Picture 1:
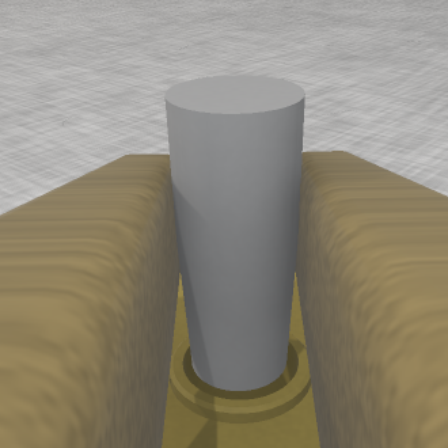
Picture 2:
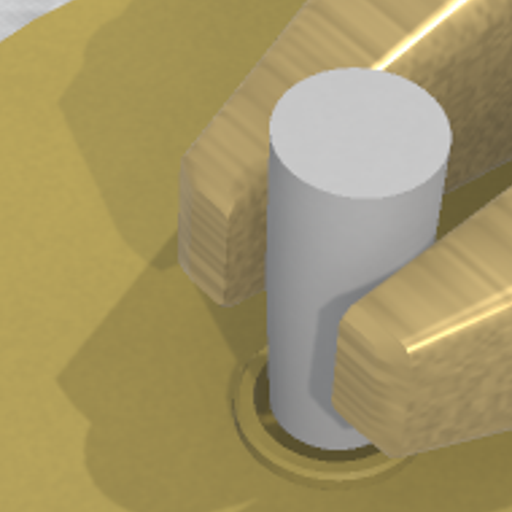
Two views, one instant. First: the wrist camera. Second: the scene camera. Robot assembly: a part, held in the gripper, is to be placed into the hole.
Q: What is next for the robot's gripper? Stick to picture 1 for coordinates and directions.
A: It's lined up and straight, so slide it straight in.
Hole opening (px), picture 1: [240, 359]
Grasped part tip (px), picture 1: [239, 358]
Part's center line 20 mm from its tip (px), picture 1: [236, 191]
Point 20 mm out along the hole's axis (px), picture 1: [238, 192]
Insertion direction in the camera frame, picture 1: [0.01, 0.93, 0.37]
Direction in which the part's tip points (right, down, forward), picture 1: [0.01, 0.93, 0.37]
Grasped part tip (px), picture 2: [334, 397]
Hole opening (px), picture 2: [333, 398]
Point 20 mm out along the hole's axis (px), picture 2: [349, 226]
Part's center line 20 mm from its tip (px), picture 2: [351, 226]
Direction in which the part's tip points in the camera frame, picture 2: [-0.07, 0.70, 0.71]
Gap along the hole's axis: 0.2 mm
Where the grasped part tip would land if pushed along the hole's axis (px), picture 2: [334, 399]
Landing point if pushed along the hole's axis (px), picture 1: [239, 360]
